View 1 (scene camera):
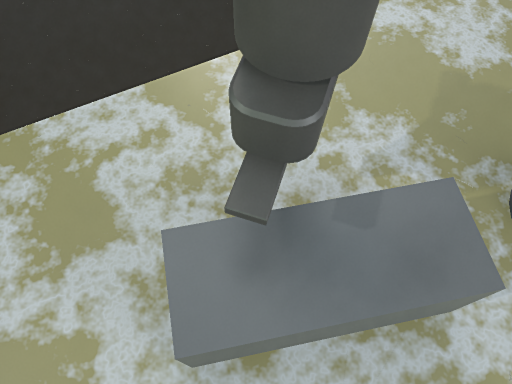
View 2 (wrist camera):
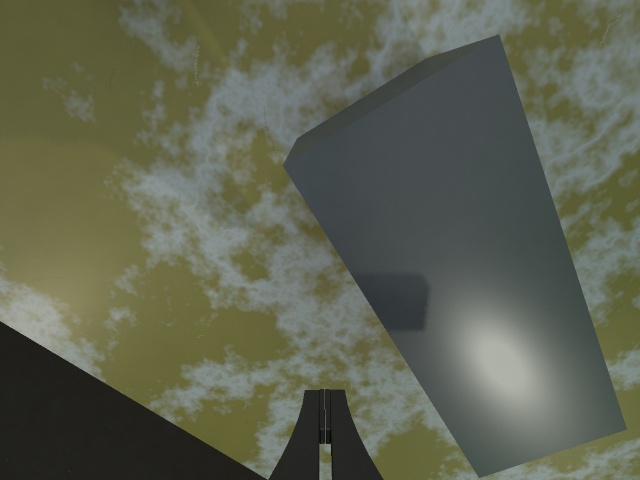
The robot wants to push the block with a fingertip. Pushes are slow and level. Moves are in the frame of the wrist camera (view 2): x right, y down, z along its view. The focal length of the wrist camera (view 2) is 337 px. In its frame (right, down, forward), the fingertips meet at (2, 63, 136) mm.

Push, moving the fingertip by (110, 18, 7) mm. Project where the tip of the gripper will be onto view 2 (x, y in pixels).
(582, 429)

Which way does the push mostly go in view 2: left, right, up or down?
right

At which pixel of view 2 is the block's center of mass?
(453, 276)

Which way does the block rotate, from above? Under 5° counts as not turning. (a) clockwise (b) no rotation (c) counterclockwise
c

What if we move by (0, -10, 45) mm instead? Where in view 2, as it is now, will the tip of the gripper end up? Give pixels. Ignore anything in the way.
(323, 338)

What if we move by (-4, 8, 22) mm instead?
(316, 390)

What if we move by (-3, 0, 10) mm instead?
(318, 384)

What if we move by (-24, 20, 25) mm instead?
(273, 412)
